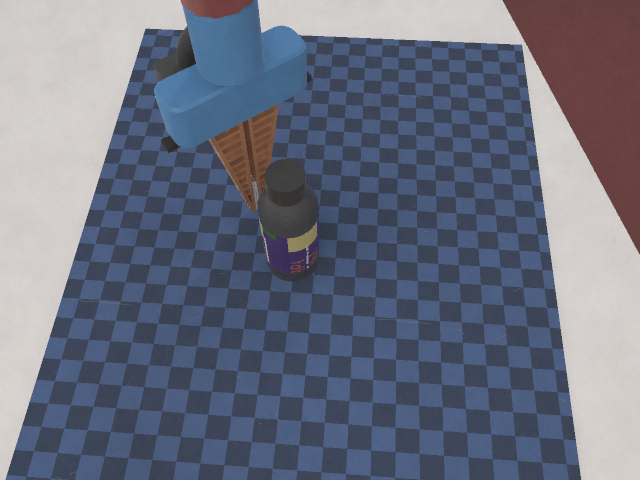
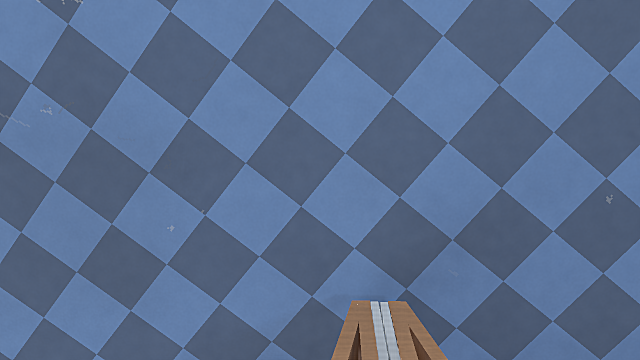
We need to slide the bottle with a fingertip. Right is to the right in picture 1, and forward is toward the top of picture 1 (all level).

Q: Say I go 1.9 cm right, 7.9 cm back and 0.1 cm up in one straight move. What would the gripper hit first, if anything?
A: The bottle
